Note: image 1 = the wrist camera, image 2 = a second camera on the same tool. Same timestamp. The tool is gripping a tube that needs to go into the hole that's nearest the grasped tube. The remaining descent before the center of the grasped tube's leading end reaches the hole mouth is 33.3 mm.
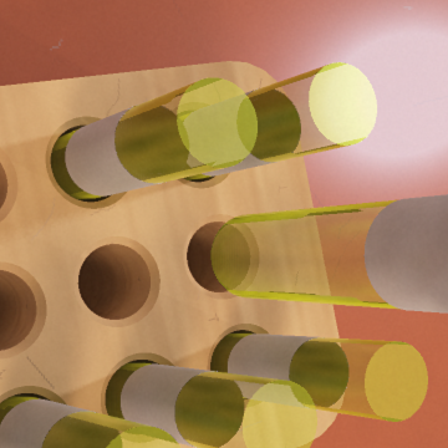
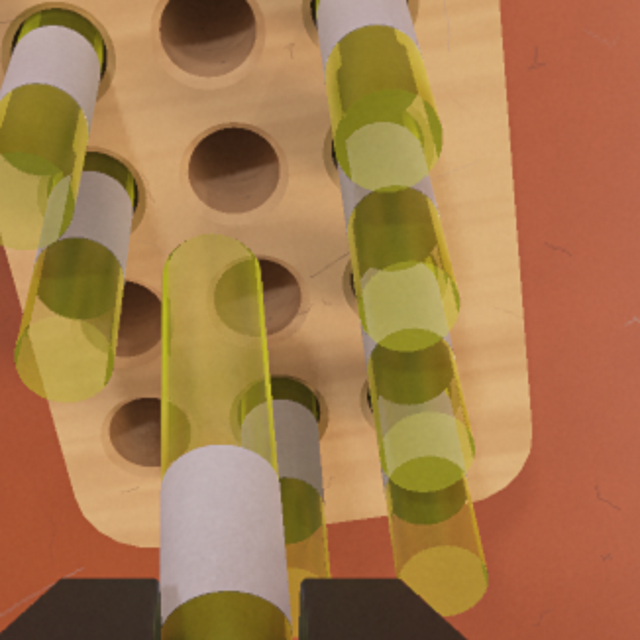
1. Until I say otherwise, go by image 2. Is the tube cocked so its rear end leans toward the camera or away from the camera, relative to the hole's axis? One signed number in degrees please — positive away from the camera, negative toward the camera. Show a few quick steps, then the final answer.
If it were straight, the tube would be seen about 27° from end-on
It's seen about 31° from end-on
Its rear end leans 31 - 27 = 4° away from the camera, so its tip points toward the camera
=> 4

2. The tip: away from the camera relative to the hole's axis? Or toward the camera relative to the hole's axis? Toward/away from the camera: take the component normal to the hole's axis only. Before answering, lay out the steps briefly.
Image 2: tip at [211, 272], hole at [234, 174]
Image 1: tip at [246, 256], hole at [118, 281]
Let g be the gap along the axis, d the offset away from image 2's camera, and s the offset to the right in image 2
s ≈ -2.5 mm
In image 2 it looks 10.1 mm out along the axis: 0.4 g + 0.92 d + 0.01 s = 10.1
In image 1 it looks 15.7 mm out along the axis: 0.38 g - 0.93 d = 15.7
Solving: g = 33.1 mm, d = -3.4 mm
=> Toward

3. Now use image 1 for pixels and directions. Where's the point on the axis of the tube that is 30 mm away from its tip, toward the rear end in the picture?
[374, 254]

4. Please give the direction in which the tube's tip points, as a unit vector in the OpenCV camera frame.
[-0.52, -0.02, 0.86]

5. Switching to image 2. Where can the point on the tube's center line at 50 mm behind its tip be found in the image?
[224, 598]

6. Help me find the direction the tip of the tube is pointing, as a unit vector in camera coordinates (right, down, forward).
[-0.03, -0.63, 0.77]

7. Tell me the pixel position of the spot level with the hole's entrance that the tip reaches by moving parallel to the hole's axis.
[214, 148]

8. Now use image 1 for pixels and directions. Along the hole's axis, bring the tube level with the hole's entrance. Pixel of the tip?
[139, 264]

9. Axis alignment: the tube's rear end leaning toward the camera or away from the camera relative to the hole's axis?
Toward

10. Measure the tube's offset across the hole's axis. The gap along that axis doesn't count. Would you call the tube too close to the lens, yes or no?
No

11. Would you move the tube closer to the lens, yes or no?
Yes
